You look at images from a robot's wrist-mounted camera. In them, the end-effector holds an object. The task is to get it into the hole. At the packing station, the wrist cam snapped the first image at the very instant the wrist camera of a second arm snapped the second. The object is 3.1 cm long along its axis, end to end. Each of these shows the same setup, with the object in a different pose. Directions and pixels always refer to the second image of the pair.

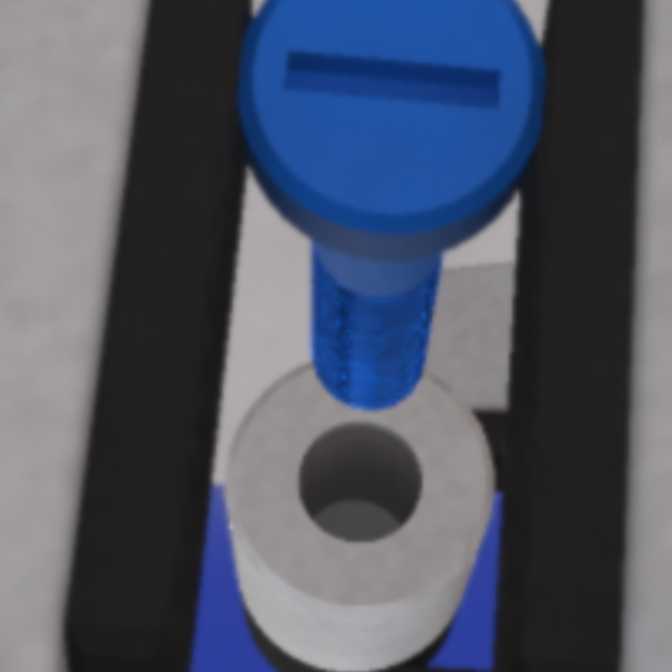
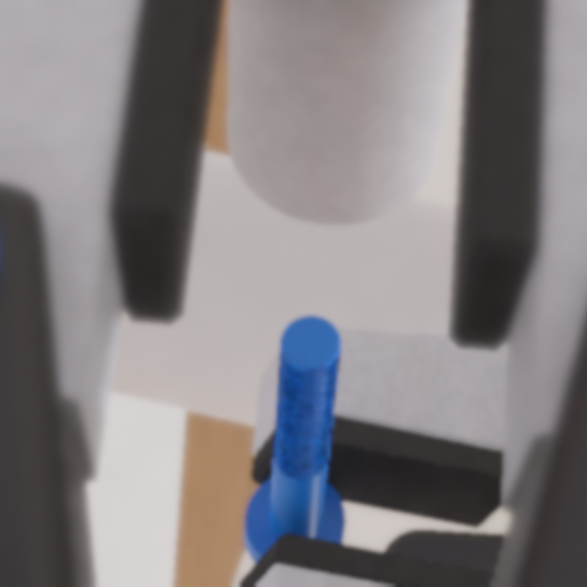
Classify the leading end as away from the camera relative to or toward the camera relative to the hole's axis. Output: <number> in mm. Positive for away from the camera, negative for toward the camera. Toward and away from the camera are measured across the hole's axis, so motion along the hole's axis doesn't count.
0.1
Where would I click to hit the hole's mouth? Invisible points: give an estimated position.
(333, 138)

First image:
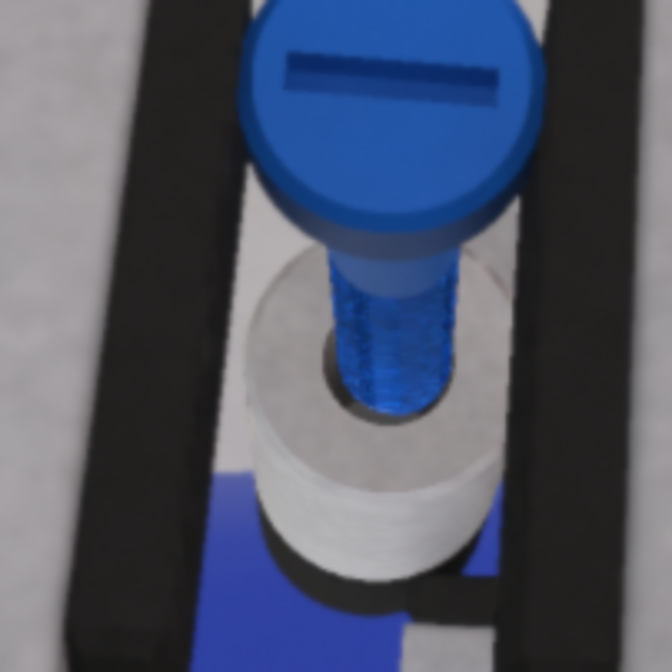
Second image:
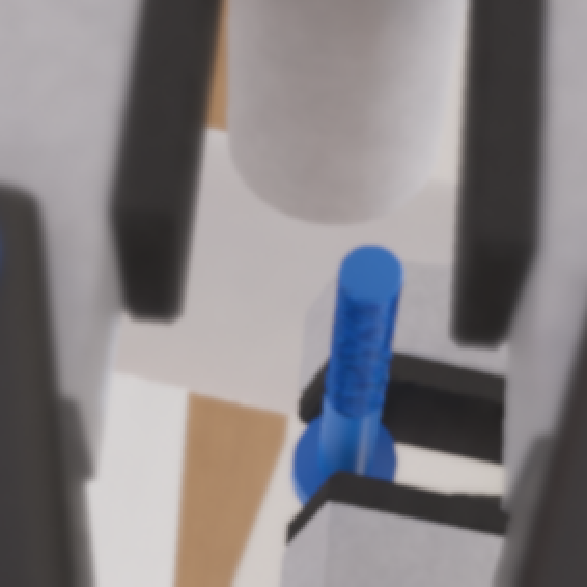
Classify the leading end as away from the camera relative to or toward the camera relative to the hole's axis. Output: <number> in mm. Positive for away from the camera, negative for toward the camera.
-0.1
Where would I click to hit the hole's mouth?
(333, 138)
